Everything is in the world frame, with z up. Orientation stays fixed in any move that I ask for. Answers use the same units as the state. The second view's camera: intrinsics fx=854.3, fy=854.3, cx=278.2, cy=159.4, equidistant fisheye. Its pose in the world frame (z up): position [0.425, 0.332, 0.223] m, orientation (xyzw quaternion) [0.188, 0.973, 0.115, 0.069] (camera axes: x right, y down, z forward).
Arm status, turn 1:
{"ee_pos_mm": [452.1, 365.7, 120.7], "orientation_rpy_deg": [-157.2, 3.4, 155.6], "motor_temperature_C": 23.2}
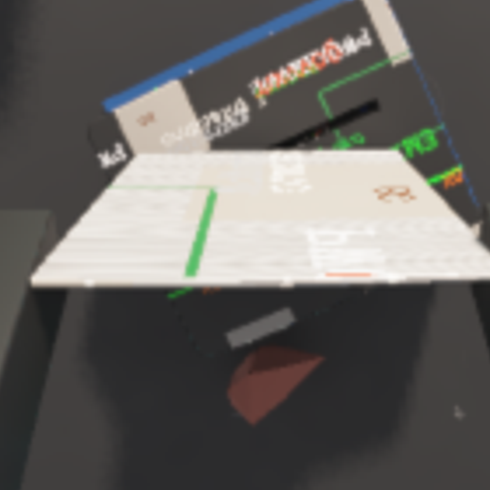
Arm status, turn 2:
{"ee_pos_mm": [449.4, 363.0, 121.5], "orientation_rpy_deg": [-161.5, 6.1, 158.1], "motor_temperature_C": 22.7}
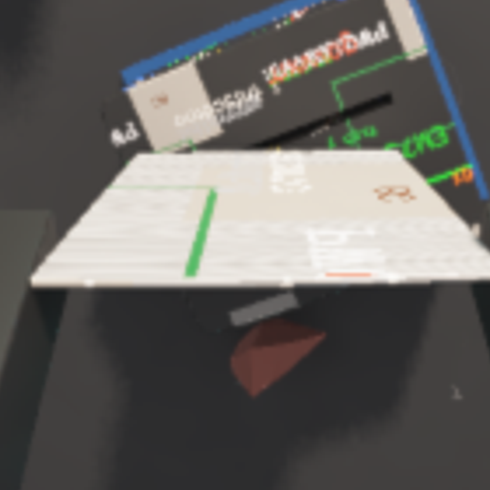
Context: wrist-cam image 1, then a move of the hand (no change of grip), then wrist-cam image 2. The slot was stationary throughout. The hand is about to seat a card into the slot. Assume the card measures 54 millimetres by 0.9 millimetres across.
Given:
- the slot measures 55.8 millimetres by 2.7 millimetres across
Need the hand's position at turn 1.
[452.1, 365.7, 120.7]
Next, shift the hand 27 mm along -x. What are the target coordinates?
[422.4, 363.0, 121.5]
